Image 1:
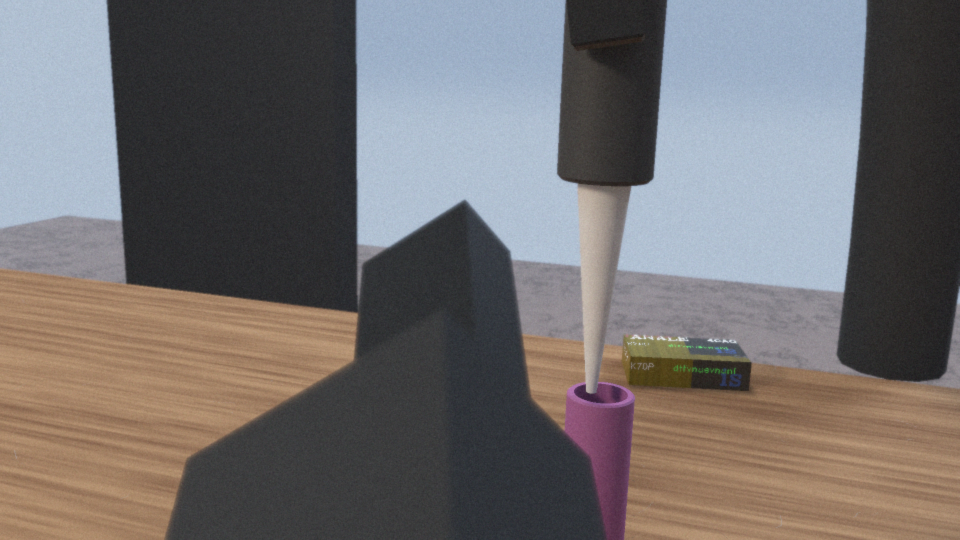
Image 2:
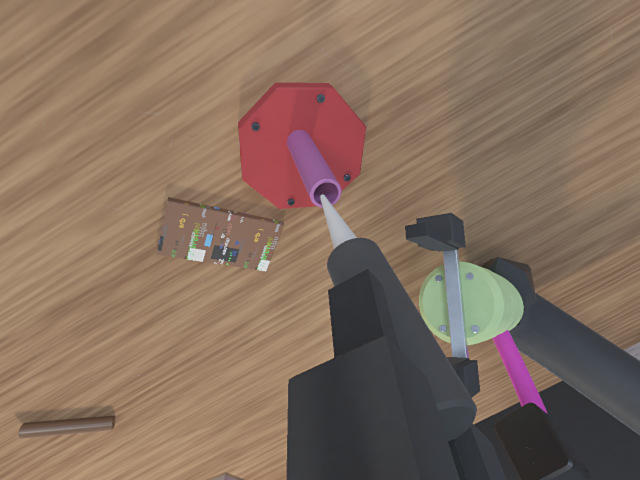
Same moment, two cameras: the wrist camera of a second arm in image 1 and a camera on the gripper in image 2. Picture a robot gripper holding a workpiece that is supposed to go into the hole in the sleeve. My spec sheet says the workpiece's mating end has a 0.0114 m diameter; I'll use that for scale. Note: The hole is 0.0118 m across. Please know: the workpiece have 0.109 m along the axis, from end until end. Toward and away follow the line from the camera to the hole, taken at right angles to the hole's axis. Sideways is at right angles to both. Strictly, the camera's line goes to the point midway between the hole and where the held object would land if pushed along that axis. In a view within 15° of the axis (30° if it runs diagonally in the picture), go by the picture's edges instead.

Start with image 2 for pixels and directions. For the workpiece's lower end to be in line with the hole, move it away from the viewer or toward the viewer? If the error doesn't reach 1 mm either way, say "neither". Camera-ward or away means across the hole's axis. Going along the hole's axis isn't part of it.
neither
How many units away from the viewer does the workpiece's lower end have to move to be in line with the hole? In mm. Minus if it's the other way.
0
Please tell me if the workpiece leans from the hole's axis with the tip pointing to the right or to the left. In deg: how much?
0°
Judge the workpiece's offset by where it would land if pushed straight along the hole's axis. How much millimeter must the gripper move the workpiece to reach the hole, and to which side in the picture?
2 mm to the right
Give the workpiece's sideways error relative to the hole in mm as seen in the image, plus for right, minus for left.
-2 mm
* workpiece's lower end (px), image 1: [591, 391]
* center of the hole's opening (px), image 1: [600, 393]
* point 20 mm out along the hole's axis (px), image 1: [606, 305]
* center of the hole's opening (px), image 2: [326, 193]
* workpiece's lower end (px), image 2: [322, 196]
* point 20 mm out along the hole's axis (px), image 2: [337, 216]
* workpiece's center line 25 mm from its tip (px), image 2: [337, 226]
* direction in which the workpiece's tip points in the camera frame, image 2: [-0.23, -0.57, 0.79]
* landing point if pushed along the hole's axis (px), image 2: [322, 196]
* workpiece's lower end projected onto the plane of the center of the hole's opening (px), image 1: [591, 392]
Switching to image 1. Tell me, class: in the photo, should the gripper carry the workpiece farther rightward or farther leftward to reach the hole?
It should carry it farther rightward.
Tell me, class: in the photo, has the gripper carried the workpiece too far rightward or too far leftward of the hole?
It has carried it too far leftward.
